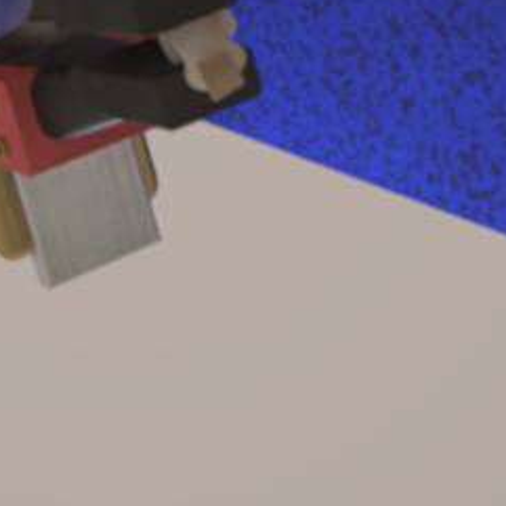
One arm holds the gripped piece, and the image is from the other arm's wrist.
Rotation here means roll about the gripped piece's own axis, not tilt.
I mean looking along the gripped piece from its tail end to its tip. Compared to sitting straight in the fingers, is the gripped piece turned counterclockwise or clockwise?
Clockwise

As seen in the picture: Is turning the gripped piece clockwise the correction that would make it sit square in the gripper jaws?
Yes

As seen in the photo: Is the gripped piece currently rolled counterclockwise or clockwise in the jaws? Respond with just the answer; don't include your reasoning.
Counterclockwise
